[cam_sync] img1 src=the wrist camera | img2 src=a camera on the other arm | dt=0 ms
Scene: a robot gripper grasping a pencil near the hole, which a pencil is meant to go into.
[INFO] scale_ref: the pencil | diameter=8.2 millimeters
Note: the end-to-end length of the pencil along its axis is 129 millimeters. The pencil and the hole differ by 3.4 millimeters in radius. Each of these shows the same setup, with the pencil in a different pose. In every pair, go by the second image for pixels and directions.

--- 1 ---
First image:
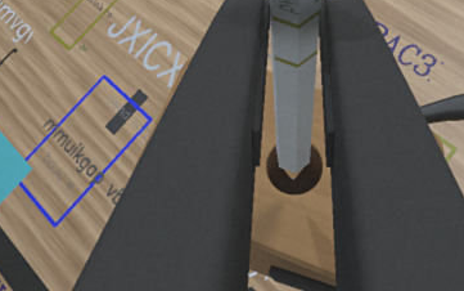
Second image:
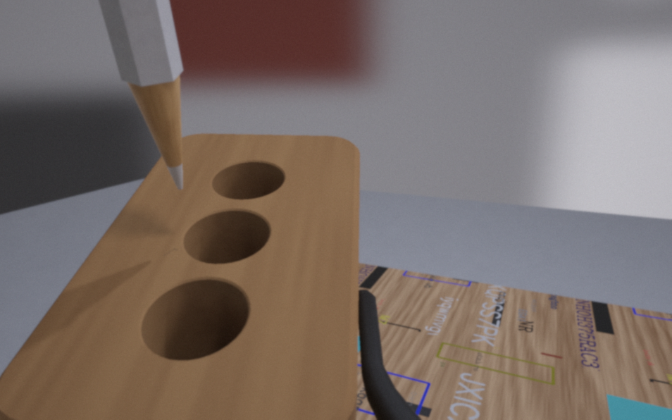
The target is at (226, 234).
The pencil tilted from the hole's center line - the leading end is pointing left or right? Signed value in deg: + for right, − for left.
0.1
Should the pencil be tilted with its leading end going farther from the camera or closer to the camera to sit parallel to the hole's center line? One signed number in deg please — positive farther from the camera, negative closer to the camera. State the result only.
-0.7
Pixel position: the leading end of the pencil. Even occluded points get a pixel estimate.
(180, 188)
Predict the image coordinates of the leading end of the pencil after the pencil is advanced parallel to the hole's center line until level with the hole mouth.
(192, 239)

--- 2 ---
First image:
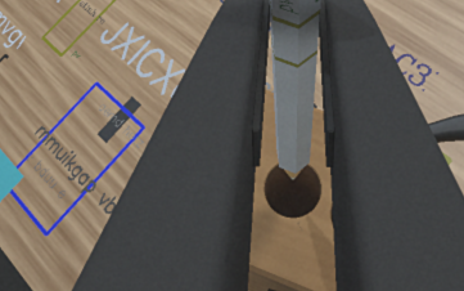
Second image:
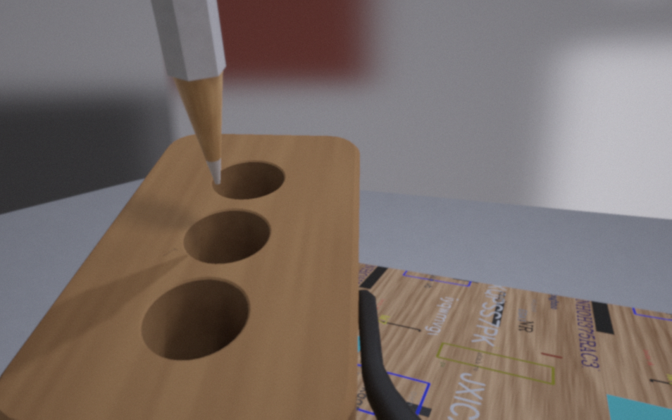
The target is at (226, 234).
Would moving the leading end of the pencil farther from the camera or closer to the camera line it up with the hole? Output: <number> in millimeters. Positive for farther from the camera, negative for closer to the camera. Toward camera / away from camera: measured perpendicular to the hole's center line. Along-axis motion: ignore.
0.0
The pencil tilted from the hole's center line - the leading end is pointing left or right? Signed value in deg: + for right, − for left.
0.0
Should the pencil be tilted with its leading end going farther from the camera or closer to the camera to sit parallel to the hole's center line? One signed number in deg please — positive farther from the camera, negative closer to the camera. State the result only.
0.0
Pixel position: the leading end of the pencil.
(217, 183)
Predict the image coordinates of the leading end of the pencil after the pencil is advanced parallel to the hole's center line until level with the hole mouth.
(226, 234)

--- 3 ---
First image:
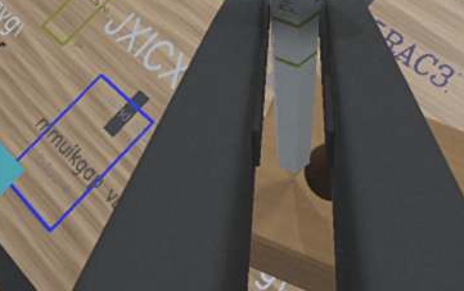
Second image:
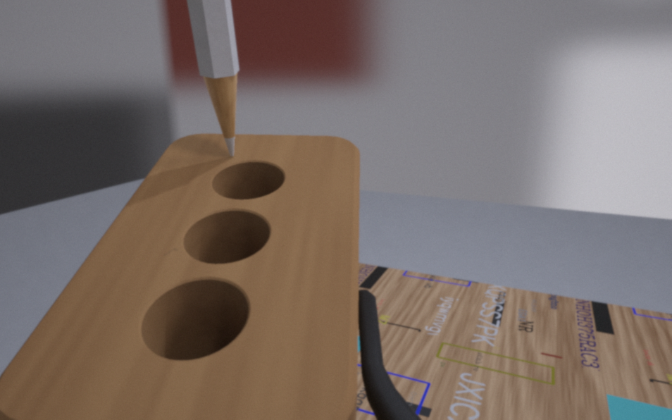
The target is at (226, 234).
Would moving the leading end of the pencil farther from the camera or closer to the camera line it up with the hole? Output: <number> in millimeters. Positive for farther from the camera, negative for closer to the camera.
-27.9
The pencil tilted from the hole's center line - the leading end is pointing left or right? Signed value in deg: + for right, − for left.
-0.4
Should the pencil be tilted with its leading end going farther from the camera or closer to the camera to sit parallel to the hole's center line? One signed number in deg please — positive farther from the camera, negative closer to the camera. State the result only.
3.9
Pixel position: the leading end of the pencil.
(232, 155)
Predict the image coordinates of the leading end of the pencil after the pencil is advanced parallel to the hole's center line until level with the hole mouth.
(232, 156)

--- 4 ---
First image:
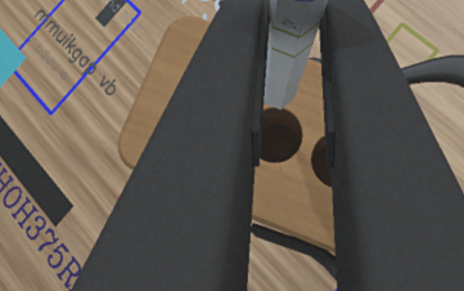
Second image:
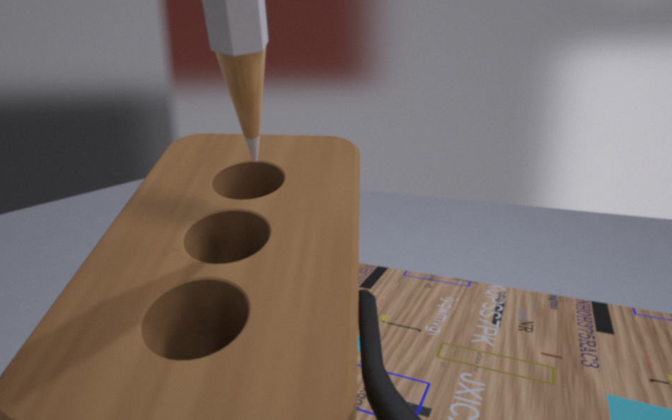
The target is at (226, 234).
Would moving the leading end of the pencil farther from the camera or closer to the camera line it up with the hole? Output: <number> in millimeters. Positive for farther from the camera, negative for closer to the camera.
0.0
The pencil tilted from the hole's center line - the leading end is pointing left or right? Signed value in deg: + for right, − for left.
0.5
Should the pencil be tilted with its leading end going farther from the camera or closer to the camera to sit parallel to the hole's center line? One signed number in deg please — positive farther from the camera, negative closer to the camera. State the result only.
-2.9
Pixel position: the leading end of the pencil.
(255, 160)
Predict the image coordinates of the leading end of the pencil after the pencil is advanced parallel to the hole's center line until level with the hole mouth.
(263, 228)
